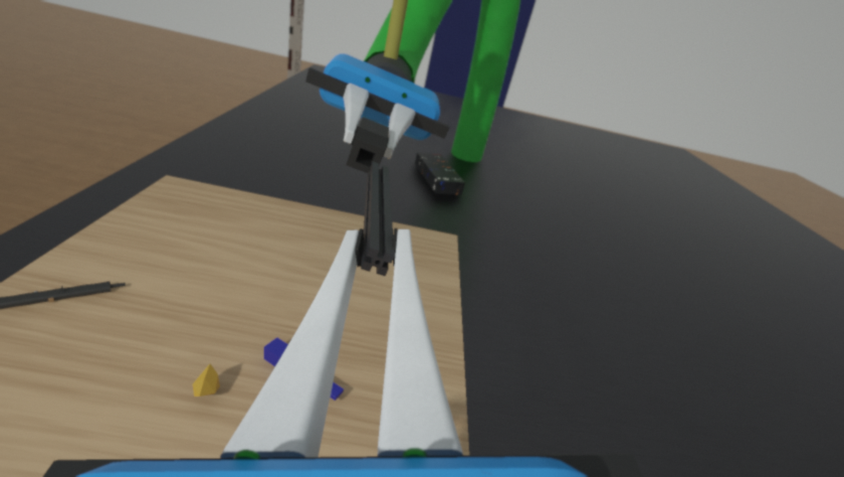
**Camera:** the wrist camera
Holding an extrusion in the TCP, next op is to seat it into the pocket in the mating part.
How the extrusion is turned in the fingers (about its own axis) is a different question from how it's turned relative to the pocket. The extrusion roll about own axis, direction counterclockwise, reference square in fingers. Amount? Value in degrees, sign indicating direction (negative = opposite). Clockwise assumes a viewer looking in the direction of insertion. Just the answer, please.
-25

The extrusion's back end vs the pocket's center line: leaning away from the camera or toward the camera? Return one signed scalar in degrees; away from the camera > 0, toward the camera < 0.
-6

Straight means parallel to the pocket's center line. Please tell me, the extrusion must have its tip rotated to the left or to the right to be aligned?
To the right.

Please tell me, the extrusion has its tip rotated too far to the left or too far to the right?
Too far to the left.

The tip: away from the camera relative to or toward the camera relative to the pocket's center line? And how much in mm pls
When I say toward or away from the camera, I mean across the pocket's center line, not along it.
toward, 5 mm

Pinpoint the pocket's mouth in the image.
[365, 157]

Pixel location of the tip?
[377, 171]

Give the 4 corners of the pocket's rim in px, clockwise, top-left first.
[360, 147], [375, 153], [370, 167], [355, 161]

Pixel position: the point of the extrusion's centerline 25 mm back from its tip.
[377, 187]

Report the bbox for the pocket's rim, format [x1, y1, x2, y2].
[355, 147, 375, 167]

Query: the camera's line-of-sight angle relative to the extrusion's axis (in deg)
19°

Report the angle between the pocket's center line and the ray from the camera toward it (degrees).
24°

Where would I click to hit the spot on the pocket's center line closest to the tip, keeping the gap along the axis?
[360, 175]

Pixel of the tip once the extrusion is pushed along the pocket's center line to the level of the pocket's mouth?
[381, 154]
